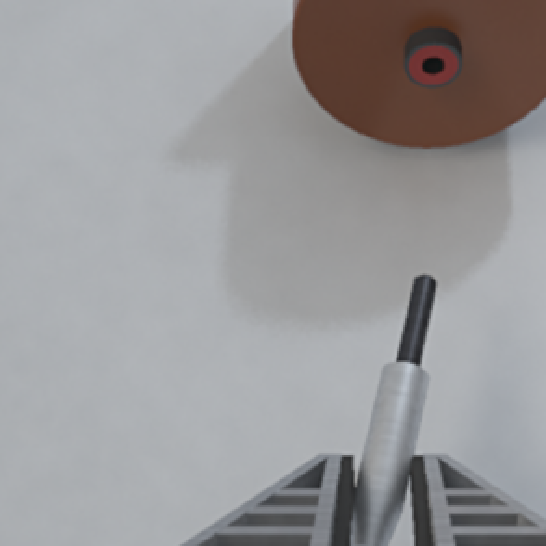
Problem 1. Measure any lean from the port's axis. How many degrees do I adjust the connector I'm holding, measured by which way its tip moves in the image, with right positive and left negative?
-11°

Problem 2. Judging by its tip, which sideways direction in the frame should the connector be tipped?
Left

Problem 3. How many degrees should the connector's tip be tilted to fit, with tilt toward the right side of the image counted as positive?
-11°

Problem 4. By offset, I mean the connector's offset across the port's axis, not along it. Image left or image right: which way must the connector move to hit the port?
Image right

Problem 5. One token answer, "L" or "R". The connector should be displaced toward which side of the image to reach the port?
R
